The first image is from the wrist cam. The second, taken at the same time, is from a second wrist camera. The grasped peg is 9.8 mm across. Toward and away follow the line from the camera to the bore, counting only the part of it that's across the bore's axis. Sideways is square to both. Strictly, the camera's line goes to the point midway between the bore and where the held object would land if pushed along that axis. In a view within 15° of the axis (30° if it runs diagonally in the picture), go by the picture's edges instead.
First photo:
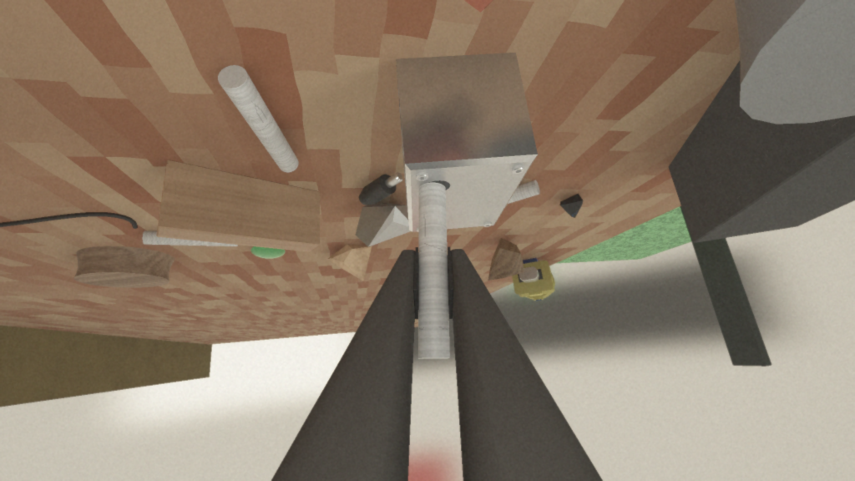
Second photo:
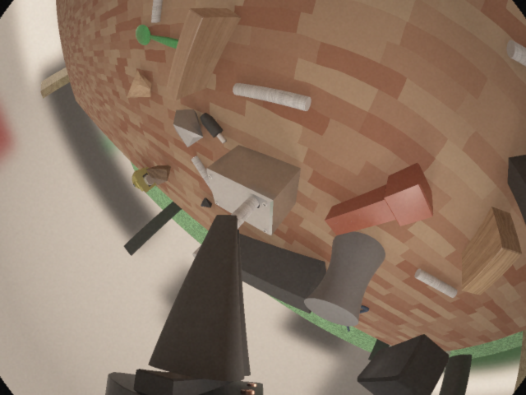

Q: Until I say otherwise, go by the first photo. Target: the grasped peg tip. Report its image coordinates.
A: (432, 189)
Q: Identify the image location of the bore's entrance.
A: (436, 186)
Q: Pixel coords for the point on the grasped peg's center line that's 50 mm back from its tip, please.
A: (433, 328)
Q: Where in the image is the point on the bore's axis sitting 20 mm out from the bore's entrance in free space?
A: (442, 238)
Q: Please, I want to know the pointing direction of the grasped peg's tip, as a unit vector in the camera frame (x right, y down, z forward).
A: [-0.01, -0.94, 0.35]
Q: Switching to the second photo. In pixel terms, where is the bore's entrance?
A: (254, 203)
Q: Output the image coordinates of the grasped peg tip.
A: (253, 201)
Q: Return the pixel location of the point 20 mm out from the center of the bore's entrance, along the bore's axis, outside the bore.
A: (237, 220)
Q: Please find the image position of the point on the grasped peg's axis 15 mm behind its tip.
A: (241, 214)
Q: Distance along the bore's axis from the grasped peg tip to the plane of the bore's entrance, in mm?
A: 0.6 mm
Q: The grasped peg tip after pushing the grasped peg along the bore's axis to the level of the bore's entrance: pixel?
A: (253, 201)
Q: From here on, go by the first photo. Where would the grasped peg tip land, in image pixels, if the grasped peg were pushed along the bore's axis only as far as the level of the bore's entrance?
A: (432, 187)
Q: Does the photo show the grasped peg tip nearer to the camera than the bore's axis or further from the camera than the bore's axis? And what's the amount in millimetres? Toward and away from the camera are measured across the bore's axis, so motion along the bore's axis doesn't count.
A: Further, 0.1 mm
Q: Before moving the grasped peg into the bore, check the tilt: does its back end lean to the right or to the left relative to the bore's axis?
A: Left
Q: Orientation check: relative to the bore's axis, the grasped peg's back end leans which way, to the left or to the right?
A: Left
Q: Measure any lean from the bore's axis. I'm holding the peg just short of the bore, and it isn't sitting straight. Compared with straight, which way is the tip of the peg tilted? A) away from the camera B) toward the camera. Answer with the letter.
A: A
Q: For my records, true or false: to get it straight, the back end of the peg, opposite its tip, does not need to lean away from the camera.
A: False
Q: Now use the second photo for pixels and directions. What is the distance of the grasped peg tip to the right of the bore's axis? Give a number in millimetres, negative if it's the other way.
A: -1.1
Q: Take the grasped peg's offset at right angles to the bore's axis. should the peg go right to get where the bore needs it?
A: yes
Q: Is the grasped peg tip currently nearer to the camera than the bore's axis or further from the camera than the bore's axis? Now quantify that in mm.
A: Nearer, 1.4 mm
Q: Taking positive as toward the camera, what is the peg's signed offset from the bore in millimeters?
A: +1.4 mm
